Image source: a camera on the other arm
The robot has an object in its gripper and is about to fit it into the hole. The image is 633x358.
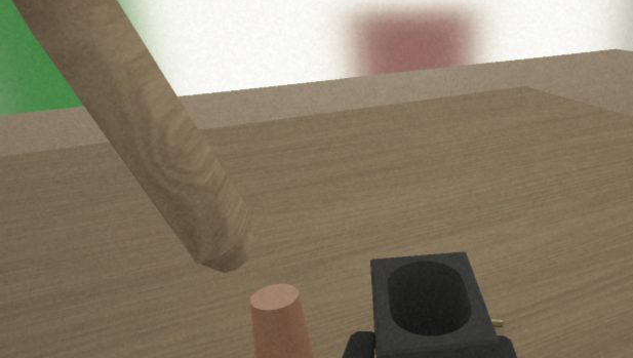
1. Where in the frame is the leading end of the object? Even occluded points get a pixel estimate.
(237, 256)
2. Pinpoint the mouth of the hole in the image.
(428, 295)
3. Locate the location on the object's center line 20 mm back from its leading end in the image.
(160, 141)
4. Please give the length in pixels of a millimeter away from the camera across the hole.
4.2
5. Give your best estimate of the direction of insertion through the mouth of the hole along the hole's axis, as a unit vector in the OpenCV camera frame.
[-0.01, 0.89, 0.46]
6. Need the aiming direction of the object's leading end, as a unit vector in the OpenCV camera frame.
[0.36, 0.83, 0.43]
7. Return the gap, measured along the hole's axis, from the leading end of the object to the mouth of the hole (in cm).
0.5
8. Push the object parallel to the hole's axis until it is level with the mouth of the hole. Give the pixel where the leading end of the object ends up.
(243, 285)
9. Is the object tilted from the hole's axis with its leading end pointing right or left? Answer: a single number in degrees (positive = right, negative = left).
21.2
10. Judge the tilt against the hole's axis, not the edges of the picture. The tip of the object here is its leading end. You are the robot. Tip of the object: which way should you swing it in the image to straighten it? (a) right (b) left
b
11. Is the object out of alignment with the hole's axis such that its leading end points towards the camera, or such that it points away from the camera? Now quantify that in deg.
5.1 deg towards
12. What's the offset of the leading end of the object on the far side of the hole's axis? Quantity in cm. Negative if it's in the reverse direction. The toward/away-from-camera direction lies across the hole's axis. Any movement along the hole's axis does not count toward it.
0.8
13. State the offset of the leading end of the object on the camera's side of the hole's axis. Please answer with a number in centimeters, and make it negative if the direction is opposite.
-0.8
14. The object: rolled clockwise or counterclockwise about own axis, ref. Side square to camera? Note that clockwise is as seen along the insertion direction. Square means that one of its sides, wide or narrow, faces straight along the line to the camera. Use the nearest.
clockwise
